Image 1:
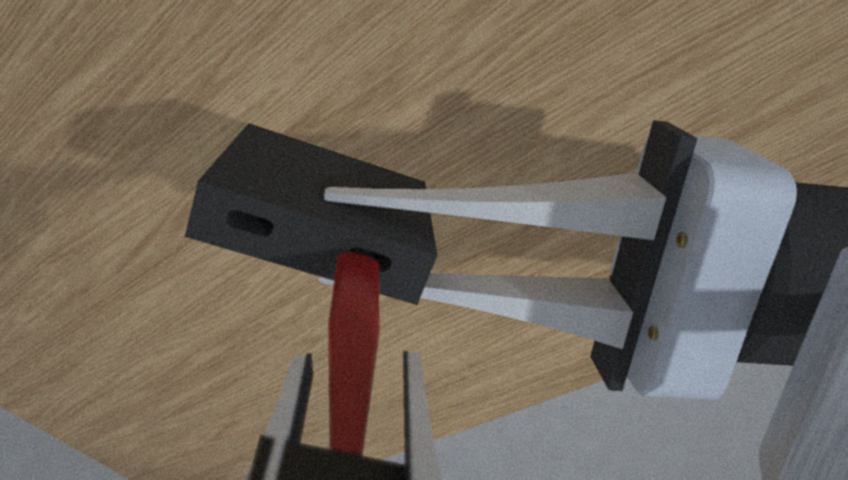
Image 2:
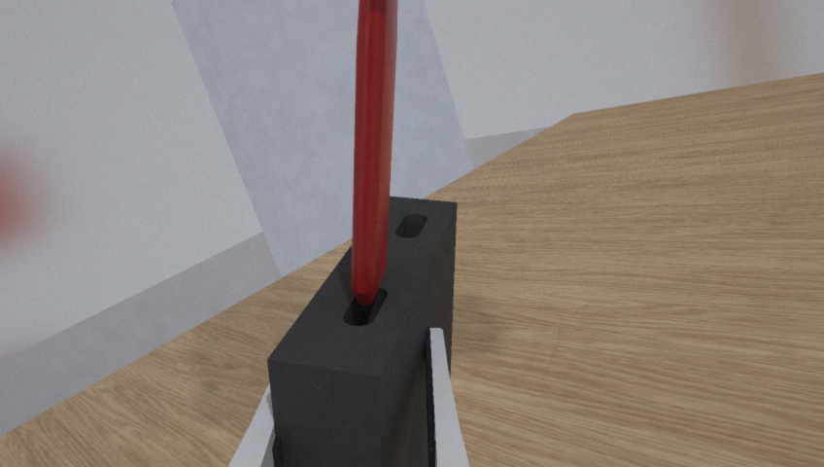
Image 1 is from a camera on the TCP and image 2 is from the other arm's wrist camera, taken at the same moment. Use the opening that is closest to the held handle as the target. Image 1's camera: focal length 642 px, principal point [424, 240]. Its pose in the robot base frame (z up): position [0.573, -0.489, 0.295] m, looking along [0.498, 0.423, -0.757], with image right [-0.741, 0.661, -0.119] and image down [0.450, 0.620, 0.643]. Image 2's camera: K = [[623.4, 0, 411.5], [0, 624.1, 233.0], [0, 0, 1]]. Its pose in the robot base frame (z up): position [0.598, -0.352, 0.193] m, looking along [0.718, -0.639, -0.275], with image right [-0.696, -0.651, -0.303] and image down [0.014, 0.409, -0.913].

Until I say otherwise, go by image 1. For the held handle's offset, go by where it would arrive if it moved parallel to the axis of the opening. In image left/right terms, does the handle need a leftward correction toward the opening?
No

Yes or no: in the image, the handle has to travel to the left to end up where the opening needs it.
No

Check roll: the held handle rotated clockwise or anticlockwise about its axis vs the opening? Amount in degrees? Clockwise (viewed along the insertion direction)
2° anticlockwise

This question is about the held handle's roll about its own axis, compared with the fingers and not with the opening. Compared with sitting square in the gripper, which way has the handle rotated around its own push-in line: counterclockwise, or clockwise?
It has rotated clockwise, by 18 degrees.

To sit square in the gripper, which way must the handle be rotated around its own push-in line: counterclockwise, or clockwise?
It must be rotated counterclockwise, by 18 degrees.

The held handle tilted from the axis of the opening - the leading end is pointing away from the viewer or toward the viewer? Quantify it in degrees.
3° away

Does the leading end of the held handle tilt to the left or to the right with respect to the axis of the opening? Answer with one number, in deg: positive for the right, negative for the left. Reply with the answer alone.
-1
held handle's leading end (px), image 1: [358, 258]
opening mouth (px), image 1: [369, 259]
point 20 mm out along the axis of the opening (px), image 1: [367, 290]
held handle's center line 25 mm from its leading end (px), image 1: [356, 292]
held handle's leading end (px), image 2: [368, 294]
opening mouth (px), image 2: [365, 305]
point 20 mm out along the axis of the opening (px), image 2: [362, 203]
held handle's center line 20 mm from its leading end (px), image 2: [372, 195]
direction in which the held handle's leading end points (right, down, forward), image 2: [-0.06, 0.90, 0.43]
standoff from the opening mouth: 0.2 mm
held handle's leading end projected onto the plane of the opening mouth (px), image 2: [368, 295]
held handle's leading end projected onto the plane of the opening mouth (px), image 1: [358, 257]
